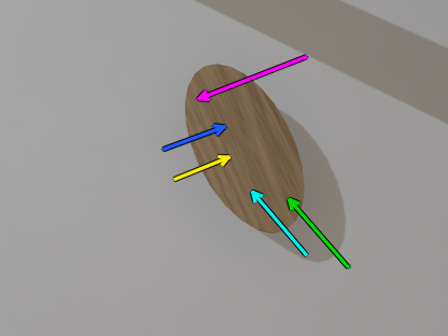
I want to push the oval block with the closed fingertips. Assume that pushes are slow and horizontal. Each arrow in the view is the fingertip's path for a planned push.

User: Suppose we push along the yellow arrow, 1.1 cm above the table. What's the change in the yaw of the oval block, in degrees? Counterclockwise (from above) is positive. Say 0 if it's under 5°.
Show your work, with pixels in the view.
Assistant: The push goes from (174, 179) to (228, 157).
In the view, it goes mostly right.
The center of mass is at (244, 149).
The push's line passes through the center of mass.
Pushing right, through the center of mass, slides it with almost no turn.
Answer: 0
